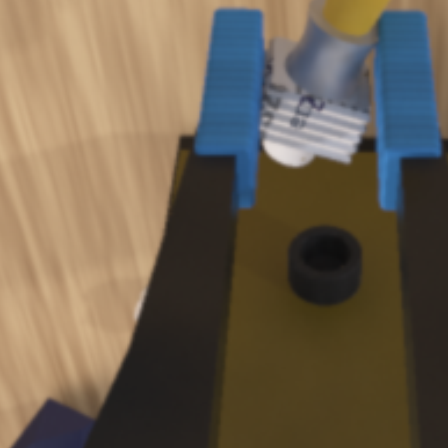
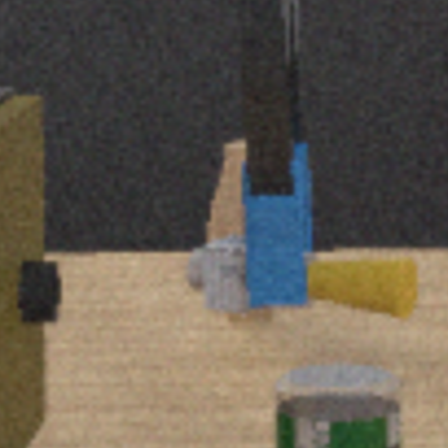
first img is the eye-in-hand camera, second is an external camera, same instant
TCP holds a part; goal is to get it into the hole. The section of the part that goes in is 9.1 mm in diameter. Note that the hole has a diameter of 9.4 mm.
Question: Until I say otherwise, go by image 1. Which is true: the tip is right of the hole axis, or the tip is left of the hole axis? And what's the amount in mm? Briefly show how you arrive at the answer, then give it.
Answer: Tip at [287, 147], hole at [325, 251]
Gap along the axis ≈ 29.8 mm
Pushed straight in, it lands at [289, 266]
Its miss has a component of 36.0 px left
Scale that way ≈ 5.37 px/mm
Offset = 36.0 / 5.37 = 6.7 mm
Answer: left, 6.7 mm
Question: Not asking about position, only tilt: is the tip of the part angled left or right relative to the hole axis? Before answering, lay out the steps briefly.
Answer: Tip at [287, 147]
20 mm back along its center line: [329, 57]
If it were straight, that would be at [286, 52]
The difference has a component of 42.4 px right
At about 6.4 px/mm, that's 42.4 / 6.4 = 6.6 mm
Its back end leans asin(6.6 / 20) = 19° that way, so its tip points left
Answer: left
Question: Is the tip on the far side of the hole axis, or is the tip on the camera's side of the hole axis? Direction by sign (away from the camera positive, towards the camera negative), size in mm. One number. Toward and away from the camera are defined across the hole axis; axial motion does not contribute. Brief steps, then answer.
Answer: Image 1: tip at [287, 147], hole at [325, 251]
Image 2: tip at [194, 269], hole at [56, 292]
Let g be the gap along the axis, d the offset away from image 1's camera, and s the offset to the right in image 1
s ≈ -6.7 mm
In image 1 it looks 17.1 mm out along the axis: 0.67 g + 0.74 d + 0.02 s = 17.1
In image 2 it looks 30.3 mm out along the axis: 0.99 g + 0.03 d - 0.14 s = 30.3
Solving: g = 29.8 mm, d = -3.7 mm
Answer: -3.7
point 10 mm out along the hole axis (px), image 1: [325, 213]
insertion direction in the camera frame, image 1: [-0.01, 0.78, 0.62]
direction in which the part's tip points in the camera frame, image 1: [-0.34, 0.75, 0.57]
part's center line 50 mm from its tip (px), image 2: [406, 288]
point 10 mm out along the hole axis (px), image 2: [101, 292]
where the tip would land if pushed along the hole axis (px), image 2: [60, 269]
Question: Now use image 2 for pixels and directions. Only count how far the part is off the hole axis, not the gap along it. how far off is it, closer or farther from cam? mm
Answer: farther, 5.8 mm
